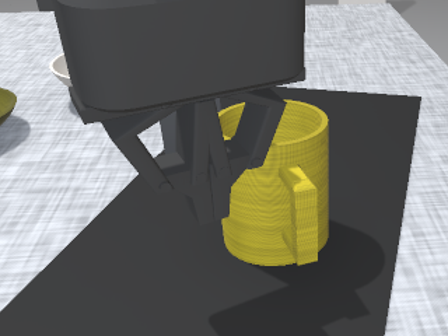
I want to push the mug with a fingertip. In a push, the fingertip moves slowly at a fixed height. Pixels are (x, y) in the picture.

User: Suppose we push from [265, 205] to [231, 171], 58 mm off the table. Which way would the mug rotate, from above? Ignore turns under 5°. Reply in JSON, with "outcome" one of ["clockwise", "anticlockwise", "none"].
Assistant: {"outcome": "clockwise"}
